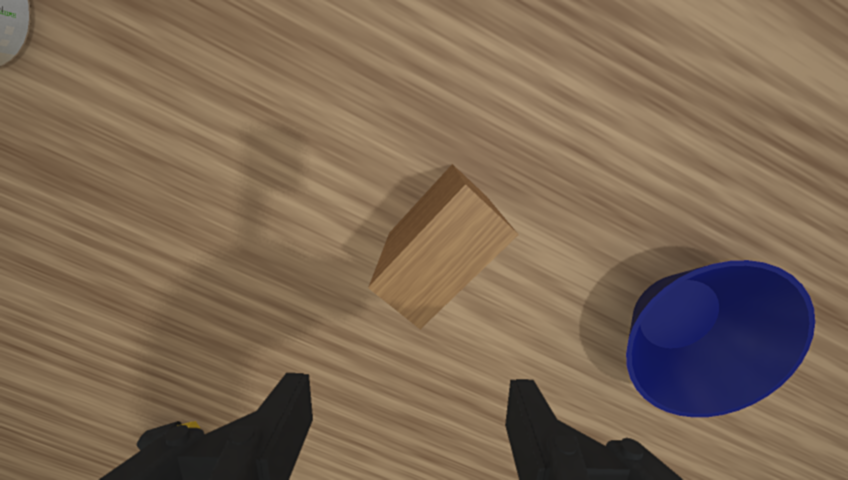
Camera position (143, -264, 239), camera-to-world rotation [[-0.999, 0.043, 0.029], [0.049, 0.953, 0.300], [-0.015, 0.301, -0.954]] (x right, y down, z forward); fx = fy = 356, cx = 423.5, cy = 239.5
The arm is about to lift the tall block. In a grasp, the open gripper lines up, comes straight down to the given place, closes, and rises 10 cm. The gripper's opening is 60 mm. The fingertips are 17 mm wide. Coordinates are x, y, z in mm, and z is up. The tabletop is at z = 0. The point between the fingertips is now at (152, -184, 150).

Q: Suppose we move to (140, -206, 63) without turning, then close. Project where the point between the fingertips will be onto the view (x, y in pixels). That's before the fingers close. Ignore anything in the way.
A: (439, 243)

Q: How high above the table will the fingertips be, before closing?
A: 63 mm

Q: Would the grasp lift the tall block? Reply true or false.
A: true
